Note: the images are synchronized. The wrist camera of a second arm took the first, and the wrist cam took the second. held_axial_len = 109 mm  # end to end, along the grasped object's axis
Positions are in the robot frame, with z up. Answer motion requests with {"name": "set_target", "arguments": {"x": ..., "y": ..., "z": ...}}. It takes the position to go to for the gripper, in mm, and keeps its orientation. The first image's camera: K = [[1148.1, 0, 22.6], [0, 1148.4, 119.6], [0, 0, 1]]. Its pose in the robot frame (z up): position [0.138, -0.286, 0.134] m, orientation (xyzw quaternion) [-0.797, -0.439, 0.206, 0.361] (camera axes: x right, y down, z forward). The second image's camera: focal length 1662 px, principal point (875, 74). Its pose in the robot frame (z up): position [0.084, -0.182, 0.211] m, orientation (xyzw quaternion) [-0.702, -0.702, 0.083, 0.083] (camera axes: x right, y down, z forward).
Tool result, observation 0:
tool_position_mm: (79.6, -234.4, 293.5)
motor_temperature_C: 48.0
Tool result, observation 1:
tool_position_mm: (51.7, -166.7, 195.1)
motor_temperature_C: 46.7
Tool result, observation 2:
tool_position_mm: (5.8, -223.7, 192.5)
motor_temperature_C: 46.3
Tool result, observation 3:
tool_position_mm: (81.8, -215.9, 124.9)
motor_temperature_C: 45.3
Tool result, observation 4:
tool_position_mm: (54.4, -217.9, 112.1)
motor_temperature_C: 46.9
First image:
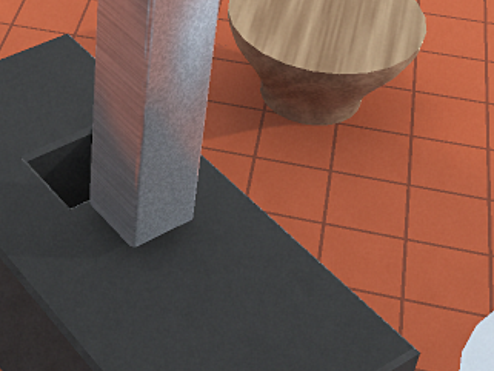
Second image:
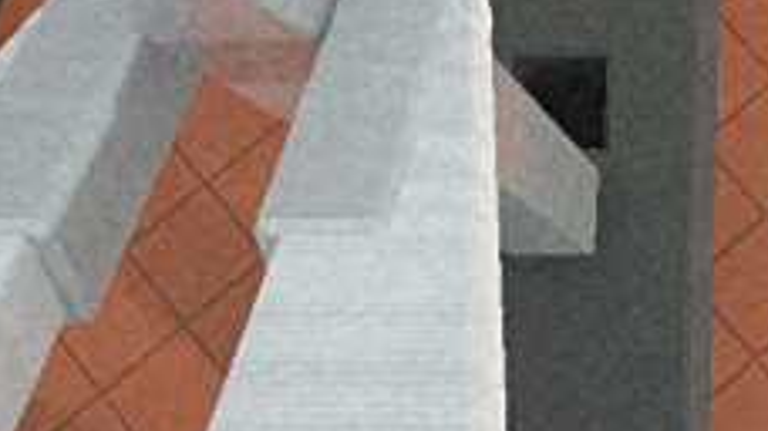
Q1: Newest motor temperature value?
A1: 46.9 C

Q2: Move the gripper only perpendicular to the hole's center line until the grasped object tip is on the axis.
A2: {"name": "set_target", "arguments": {"x": 41.3, "y": -218.3, "z": 112.1}}
